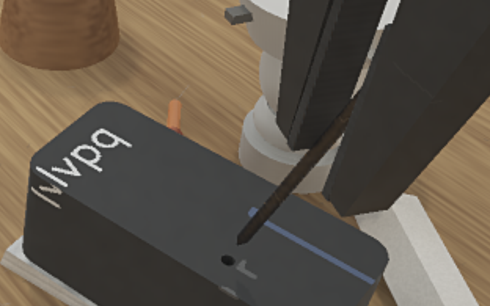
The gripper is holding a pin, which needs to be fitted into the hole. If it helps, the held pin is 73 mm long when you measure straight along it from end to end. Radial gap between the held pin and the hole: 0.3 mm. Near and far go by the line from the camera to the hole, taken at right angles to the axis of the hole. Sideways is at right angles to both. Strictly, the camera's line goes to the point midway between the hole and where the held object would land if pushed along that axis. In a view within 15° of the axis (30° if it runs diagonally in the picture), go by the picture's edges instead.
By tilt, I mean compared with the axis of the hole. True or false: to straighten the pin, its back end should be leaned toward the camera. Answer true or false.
false
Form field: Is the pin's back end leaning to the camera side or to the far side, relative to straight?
The back end leans 18° to the camera side.
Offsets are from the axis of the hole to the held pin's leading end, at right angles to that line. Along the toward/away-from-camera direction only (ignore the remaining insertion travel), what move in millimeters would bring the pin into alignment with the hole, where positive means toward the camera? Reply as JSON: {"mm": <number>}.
{"mm": -2.7}
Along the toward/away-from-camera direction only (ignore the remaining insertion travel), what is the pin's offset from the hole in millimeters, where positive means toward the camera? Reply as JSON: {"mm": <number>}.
{"mm": 2.7}
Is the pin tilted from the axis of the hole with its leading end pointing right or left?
left
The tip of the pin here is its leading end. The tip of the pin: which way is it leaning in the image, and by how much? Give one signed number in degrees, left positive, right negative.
10°
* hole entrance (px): (228, 260)
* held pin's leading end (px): (237, 244)
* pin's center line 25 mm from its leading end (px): (278, 196)
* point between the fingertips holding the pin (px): (327, 169)
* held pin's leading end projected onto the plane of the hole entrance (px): (229, 270)
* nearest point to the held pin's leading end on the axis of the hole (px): (235, 234)
